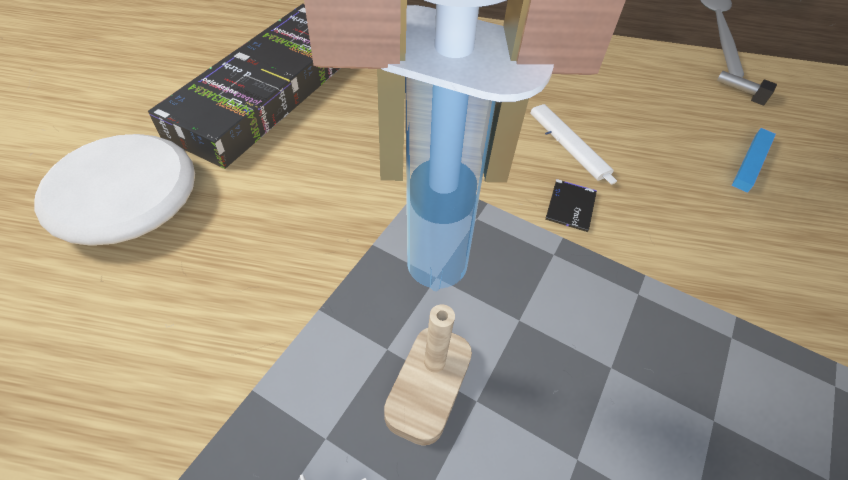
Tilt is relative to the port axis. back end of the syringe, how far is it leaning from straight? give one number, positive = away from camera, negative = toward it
-2°
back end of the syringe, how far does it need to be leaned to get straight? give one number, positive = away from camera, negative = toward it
+2°
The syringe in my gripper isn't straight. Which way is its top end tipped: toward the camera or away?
Toward the camera.
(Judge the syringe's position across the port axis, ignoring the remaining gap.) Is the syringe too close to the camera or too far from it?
Too close
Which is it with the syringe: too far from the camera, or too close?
Too close to the camera, 1.5 mm.
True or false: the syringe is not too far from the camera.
True
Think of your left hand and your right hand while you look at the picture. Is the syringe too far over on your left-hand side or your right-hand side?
It's too far over on the left-hand side.
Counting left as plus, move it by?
-3.8 mm
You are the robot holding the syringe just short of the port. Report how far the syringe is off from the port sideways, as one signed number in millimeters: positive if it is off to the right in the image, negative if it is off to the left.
-3.8 mm
